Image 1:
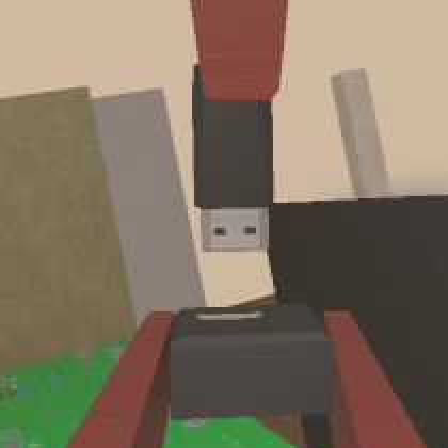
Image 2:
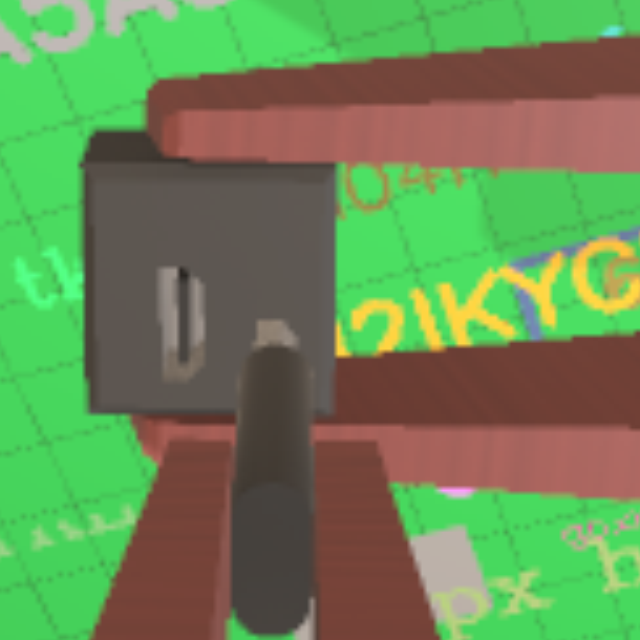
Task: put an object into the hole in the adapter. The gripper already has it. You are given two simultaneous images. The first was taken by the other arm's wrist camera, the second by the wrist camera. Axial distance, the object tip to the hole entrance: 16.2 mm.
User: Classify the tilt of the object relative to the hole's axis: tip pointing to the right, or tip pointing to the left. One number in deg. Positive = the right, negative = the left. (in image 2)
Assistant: 0.0
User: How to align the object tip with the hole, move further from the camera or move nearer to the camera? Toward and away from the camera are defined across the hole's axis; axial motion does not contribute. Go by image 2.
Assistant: further
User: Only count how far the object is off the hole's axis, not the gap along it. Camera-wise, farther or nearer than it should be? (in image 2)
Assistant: Nearer
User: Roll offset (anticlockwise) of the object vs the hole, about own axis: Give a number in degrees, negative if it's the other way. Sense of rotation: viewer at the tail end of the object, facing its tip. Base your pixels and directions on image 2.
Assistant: -0.5
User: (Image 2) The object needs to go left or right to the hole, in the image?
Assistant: Left
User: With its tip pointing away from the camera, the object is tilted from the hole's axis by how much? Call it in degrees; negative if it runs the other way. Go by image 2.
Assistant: 0.0
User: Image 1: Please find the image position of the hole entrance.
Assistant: [230, 316]
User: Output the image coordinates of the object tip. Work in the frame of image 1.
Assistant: [235, 250]
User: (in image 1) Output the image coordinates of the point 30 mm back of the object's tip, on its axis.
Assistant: [232, 105]
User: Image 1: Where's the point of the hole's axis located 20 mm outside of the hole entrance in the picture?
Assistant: [228, 227]
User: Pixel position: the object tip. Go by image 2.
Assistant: [276, 377]
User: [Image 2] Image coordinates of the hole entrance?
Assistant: [182, 325]
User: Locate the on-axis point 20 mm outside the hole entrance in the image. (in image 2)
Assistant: [170, 398]
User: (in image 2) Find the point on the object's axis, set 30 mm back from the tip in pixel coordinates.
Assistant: [272, 514]
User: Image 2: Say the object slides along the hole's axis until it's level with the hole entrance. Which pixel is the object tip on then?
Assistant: [277, 318]
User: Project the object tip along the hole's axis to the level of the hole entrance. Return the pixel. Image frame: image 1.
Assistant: [236, 328]
